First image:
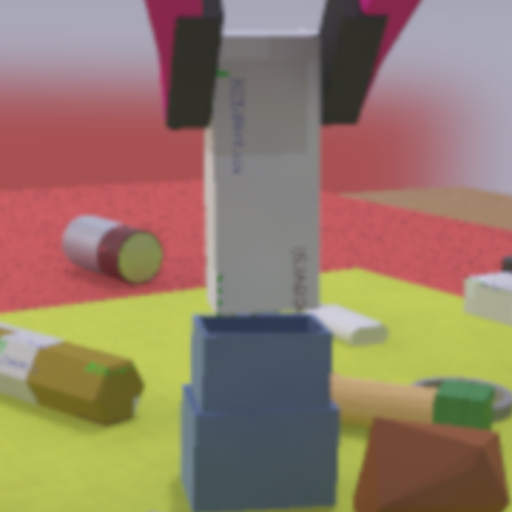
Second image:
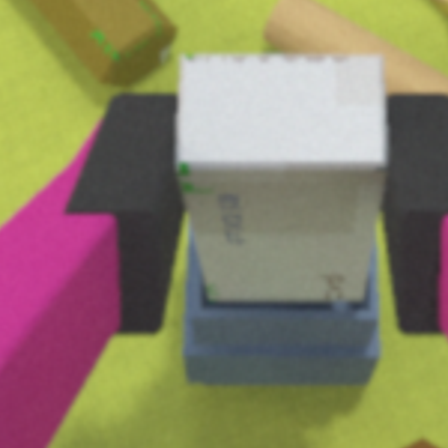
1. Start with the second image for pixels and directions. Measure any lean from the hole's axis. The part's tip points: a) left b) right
b

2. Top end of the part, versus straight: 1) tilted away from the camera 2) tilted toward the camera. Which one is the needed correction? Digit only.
1

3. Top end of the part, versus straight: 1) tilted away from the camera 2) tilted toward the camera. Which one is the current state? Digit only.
2

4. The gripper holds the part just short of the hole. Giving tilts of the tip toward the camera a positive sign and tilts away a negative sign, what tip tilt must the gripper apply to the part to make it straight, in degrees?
+2°

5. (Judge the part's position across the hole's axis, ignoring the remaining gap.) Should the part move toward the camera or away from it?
away
